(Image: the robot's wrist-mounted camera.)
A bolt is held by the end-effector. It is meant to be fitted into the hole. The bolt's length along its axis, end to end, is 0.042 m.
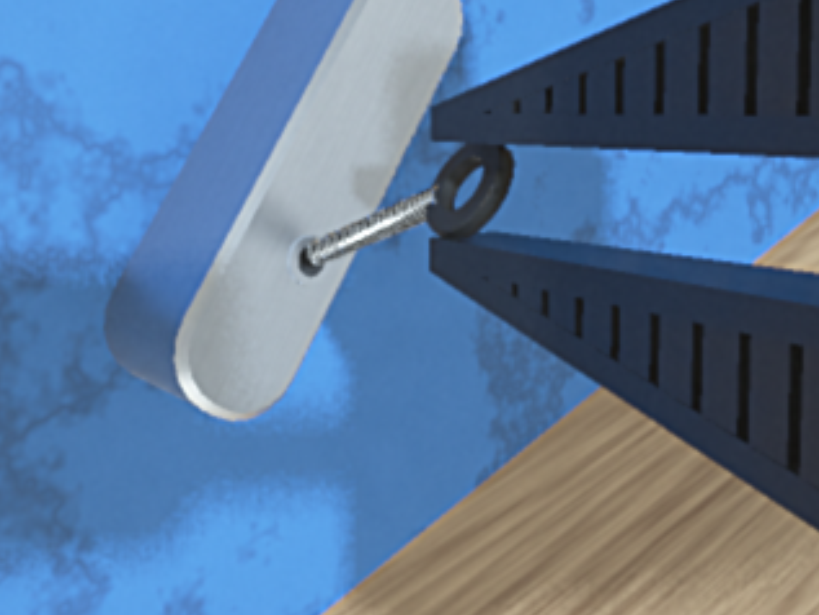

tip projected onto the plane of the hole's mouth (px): (314, 251)
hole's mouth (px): (311, 260)
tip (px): (317, 252)
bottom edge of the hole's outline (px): (308, 277)

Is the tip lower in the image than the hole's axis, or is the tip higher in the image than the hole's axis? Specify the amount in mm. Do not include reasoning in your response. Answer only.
1.4 mm higher

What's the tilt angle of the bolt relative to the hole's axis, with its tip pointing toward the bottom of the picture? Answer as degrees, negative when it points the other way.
20

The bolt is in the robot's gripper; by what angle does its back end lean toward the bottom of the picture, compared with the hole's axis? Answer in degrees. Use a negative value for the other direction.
-20
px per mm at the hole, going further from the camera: 5.3
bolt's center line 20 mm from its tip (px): (397, 218)
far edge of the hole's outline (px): (324, 263)
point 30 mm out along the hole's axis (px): (445, 289)
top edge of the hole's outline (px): (315, 244)
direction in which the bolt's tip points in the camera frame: [-0.56, 0.31, 0.77]

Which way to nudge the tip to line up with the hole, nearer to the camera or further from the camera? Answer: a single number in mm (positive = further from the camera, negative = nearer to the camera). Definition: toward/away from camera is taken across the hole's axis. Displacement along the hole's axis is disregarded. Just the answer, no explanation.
-0.1

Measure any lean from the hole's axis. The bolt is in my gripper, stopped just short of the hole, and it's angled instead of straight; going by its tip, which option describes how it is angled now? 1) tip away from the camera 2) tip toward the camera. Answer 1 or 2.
1

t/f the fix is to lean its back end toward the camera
false
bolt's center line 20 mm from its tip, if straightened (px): (402, 269)
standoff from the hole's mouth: 0.8 mm
